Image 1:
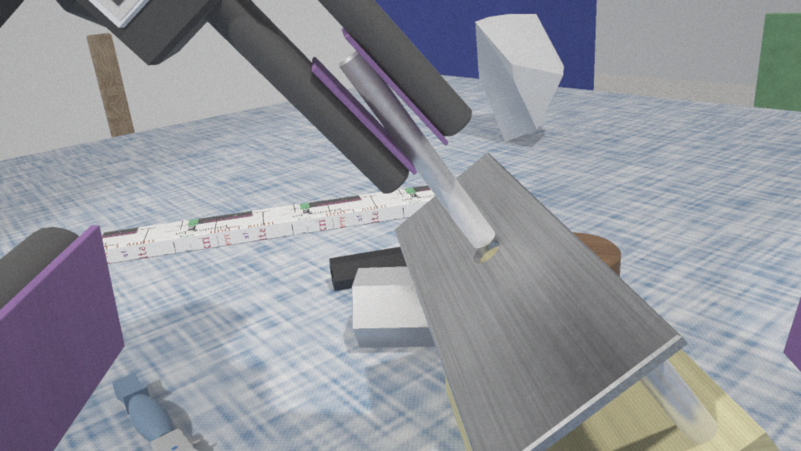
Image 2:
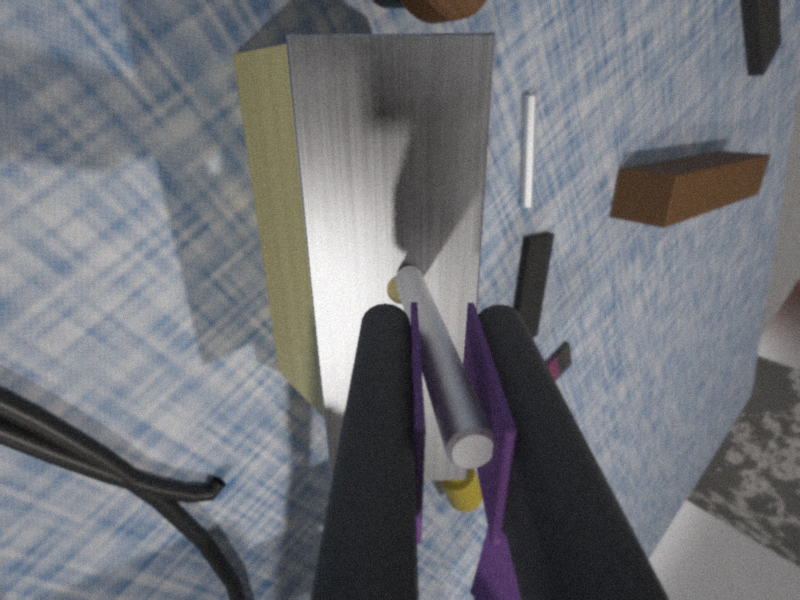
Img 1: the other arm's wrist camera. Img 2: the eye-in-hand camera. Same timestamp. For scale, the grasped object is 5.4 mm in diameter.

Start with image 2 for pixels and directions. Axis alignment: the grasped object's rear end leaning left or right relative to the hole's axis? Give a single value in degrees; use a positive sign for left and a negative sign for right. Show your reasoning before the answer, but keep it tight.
Tip at (408, 278)
30 mm back along its center line: (438, 359)
If it were straight, that would be at (423, 360)
The difference has a component of 15.7 px right
At about 7.44 px/mm, that's 15.7 / 7.44 = 2.1 mm
Its rear end leans asin(2.1 / 30) = 4° that way, so its tip points left
Answer: -4

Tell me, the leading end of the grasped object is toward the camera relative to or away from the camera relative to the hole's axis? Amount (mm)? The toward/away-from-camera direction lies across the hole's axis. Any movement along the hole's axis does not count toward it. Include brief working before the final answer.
Image 2: tip at (408, 278), hole at (402, 289)
Image 1: tip at (485, 241), hole at (486, 251)
Let g be the gap along the axis, d the offset away from image 2's camera, and s the offset to the right in image 2
s ≈ 1.5 mm
In image 2 it looks -2.0 mm out along the axis: 0.4 g + 0.92 d - 0.02 s = -2.0
In image 1 it looks 1.8 mm out along the axis: 0.88 g - 0.47 d + 0.03 s = 1.8
Solving: g = 0.7 mm, d = -2.4 mm
Answer: 2.4 mm toward
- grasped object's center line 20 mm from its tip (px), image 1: (432, 169)
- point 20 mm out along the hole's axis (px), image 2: (409, 339)
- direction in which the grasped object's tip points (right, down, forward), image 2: [-0.12, -0.41, 0.91]
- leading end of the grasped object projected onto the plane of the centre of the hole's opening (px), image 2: (408, 276)
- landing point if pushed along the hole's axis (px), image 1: (487, 243)

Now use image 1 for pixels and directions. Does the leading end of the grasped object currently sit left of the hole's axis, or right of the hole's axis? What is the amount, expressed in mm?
1.3 mm right
